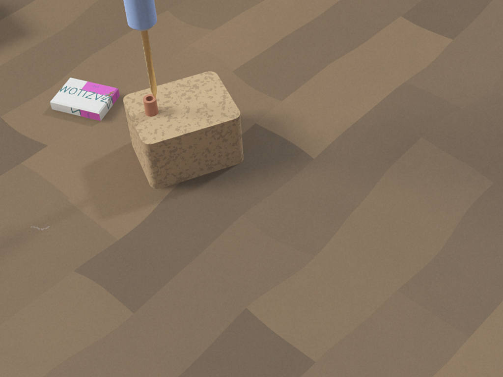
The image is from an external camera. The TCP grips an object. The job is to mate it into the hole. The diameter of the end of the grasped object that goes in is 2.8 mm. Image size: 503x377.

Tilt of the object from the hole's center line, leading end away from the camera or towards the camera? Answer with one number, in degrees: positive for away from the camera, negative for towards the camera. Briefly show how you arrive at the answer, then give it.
Leading end at (155, 98)
30 mm back along its center line: (145, 38)
If it were straight, that would be at (145, 40)
The difference has a component of 2.2 px away from the camera
At about 1.48 px/mm, that's 2.2 / 1.48 = 1.5 mm
Its top leans asin(1.5 / 30) = 3° that way, so its leading end points towards the camera
Answer: -3
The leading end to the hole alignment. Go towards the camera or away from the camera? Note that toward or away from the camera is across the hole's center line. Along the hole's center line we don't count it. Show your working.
Leading end at (155, 98), hole at (149, 98)
Gap along the axis ≈ 1.4 mm
Pushed straight in, it lands at (155, 100)
Its miss has a component of 3.1 px towards the camera
Scale that way ≈ 1.5 px/mm
Offset = 3.1 / 1.5 = 2.1 mm
Answer: away
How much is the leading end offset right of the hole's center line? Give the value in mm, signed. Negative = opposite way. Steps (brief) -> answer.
Leading end at (155, 98), hole at (149, 98)
Gap along the axis ≈ 1.4 mm
Pushed straight in, it lands at (155, 100)
Its miss has a component of 5.8 px right
Scale that way ≈ 2.35 px/mm
Offset = 5.8 / 2.35 = 2.5 mm
Answer: 2.5
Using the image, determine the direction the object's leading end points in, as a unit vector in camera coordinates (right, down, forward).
[0.05, 0.72, 0.69]
